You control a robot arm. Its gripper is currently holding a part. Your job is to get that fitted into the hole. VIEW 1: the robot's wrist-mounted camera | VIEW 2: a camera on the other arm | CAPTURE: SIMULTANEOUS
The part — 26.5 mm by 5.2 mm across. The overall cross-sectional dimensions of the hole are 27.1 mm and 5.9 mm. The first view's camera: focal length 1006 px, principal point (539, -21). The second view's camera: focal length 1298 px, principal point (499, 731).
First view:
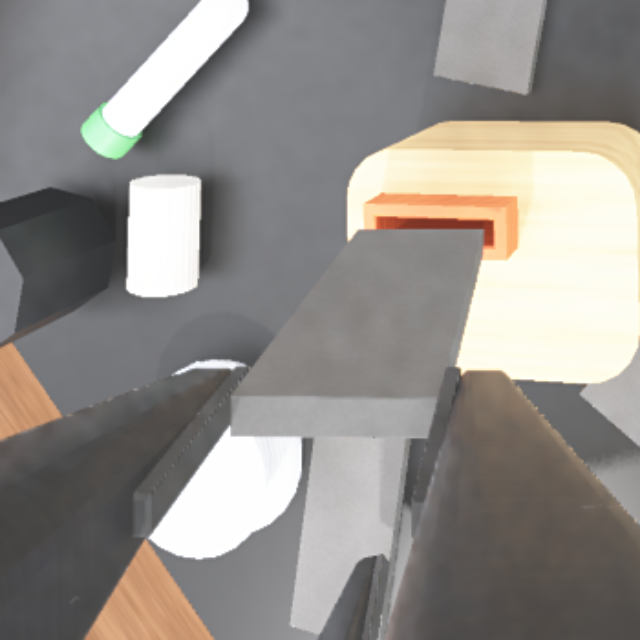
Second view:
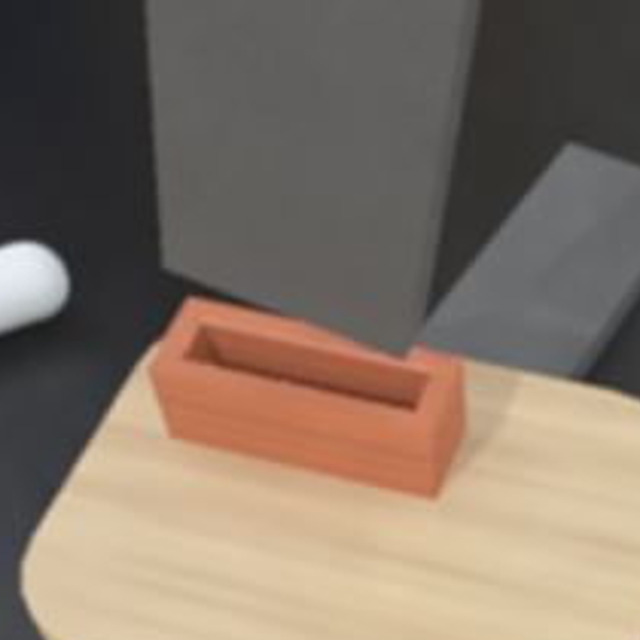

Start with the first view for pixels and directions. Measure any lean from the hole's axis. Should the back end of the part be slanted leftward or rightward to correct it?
It should be slanted leftward.

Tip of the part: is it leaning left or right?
Left.
